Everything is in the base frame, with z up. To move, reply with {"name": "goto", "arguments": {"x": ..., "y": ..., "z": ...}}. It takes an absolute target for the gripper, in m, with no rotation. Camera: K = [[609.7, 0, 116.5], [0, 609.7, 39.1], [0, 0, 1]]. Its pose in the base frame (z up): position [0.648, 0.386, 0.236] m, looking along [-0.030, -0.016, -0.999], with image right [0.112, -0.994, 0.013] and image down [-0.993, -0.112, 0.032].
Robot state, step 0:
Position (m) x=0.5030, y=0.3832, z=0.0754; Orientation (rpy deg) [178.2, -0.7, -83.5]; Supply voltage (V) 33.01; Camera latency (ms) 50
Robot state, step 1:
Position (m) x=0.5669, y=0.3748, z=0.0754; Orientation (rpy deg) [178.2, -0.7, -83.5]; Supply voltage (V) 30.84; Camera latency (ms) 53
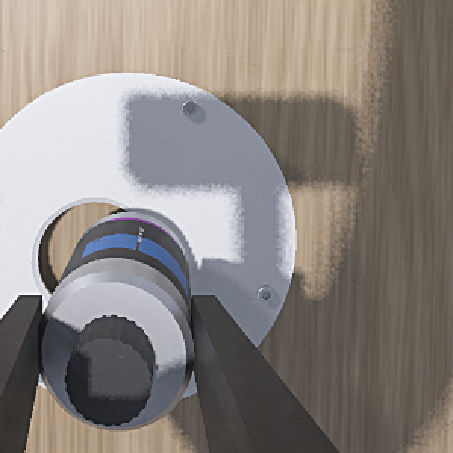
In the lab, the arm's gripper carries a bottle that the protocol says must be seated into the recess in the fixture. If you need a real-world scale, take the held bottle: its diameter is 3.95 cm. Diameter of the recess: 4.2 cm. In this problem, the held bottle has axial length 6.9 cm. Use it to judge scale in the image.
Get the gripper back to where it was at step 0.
{"name": "goto", "arguments": {"x": 0.5030, "y": 0.3832, "z": 0.0754}}
